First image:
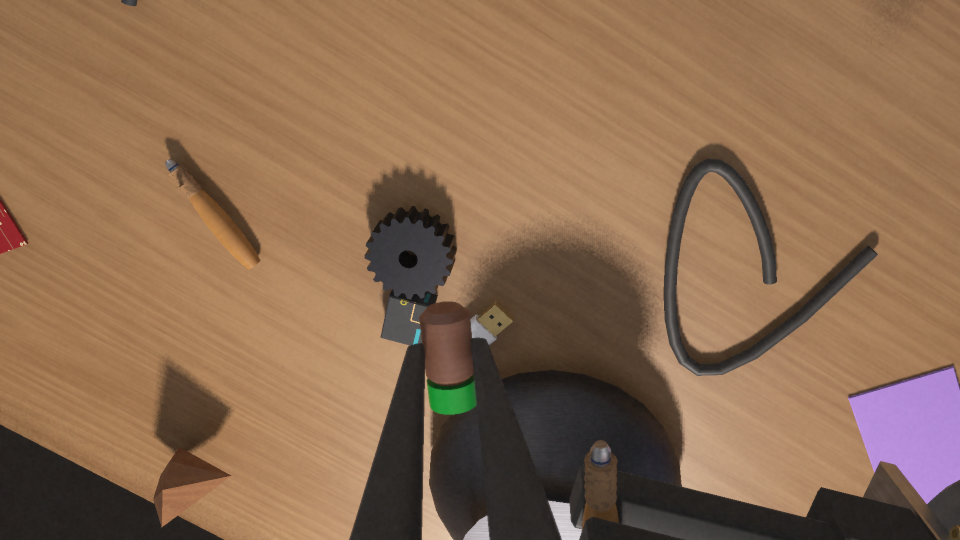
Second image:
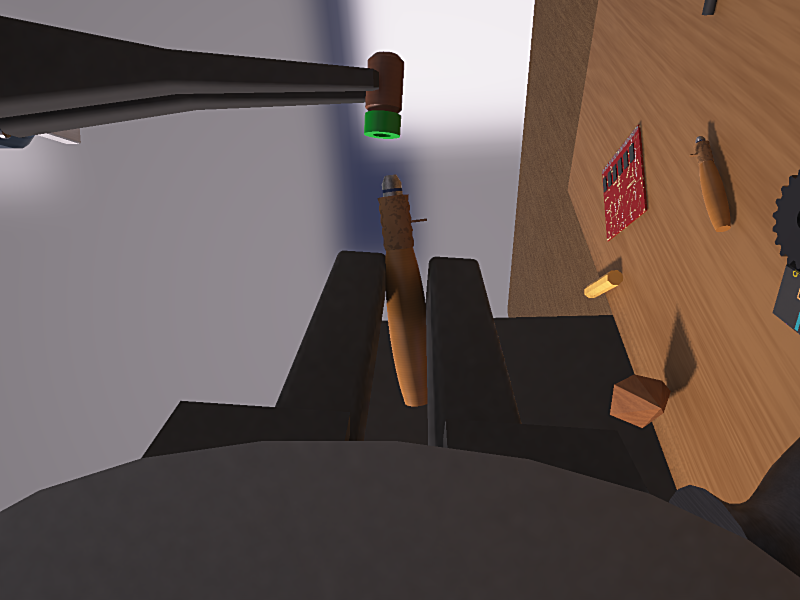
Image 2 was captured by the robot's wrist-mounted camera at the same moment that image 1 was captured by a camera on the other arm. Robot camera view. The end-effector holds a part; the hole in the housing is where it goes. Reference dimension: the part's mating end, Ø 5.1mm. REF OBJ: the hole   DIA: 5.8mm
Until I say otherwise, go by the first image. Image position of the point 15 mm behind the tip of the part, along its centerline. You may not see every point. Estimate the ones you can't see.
(600, 489)
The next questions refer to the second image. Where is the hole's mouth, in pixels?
(382, 135)
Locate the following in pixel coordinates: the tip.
(390, 175)
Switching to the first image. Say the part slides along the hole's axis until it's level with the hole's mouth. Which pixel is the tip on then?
(598, 385)
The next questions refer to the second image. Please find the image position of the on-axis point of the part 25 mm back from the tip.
(402, 272)
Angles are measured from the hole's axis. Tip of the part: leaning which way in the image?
Left
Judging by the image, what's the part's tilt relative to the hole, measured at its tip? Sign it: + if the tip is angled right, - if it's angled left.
-10.6°
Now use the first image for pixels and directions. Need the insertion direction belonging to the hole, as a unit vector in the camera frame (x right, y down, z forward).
[-0.09, -0.95, -0.31]
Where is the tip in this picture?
(600, 444)
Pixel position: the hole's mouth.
(453, 402)
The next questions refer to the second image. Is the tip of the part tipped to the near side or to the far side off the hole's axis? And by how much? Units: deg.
Near side, 0.7°
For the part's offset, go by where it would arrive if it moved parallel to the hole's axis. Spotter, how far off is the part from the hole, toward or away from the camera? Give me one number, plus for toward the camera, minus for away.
+34 mm
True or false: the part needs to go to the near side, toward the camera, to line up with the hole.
False
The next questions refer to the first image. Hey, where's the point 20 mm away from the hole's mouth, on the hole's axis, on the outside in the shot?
(461, 475)
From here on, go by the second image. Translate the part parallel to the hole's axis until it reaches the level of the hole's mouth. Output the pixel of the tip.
(394, 110)
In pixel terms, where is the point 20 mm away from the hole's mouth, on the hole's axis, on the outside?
(378, 199)
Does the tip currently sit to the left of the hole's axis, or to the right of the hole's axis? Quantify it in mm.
Right, 3 mm
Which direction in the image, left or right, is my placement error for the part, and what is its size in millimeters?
Right, 3 mm
